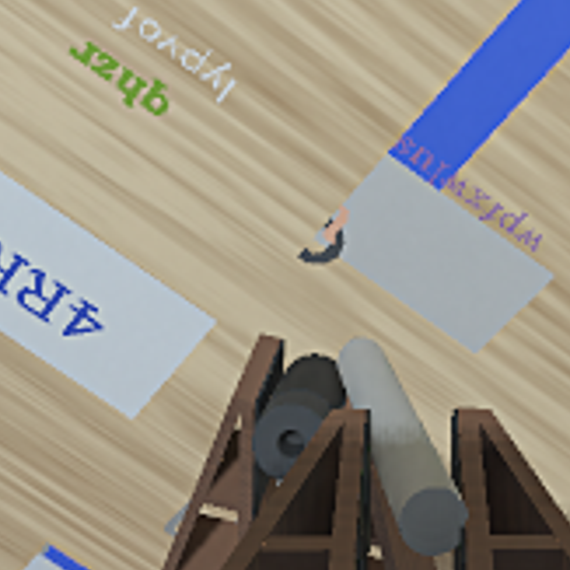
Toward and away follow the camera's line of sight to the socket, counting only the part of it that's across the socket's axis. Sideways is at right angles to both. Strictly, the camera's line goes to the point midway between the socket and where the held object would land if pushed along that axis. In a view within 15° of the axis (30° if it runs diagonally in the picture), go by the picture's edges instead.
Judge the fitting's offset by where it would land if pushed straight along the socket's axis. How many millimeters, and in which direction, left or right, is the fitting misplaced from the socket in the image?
4 mm, right

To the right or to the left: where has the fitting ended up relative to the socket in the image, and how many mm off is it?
To the right, 4 mm

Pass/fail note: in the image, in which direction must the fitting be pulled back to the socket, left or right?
Left

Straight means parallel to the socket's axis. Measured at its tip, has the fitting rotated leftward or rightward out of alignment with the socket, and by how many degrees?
Leftward, 10.7°

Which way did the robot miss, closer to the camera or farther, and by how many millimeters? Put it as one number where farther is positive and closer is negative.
-20 mm
